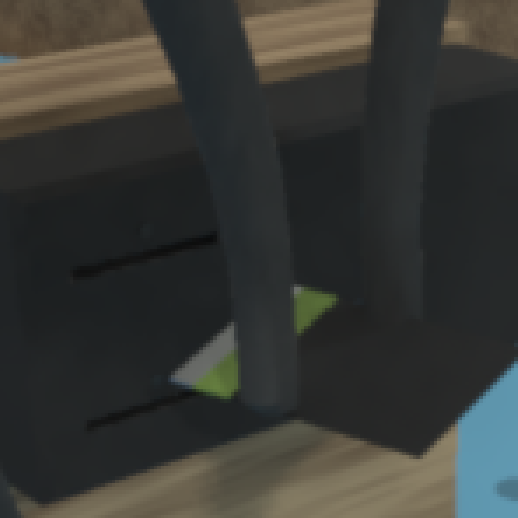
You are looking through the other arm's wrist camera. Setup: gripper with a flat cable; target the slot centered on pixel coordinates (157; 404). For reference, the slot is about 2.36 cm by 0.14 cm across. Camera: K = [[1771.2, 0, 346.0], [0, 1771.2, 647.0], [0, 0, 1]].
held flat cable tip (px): [226, 330]
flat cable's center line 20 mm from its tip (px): [346, 364]
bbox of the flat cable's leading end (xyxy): [172, 284, 278, 378]
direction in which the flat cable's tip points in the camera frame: [-0.78, -0.31, 0.55]
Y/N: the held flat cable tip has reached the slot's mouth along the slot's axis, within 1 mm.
no
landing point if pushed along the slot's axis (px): [148, 293]
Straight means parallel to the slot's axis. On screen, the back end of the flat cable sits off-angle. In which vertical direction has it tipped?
Up
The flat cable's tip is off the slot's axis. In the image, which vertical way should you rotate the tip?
Up
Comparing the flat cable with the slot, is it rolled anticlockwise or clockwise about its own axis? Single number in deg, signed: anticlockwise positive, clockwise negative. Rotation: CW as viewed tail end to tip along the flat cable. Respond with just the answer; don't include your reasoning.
16.5
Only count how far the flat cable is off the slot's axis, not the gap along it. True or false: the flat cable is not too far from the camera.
True
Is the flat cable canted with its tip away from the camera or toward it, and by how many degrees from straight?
Tip toward the camera, 9.0°
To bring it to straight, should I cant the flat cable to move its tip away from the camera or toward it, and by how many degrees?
Tip away from the camera, 9.0°
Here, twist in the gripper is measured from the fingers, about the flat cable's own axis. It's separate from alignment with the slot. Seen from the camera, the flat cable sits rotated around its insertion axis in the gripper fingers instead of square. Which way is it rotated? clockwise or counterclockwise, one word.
counterclockwise
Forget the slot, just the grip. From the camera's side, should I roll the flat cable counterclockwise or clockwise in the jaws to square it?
clockwise
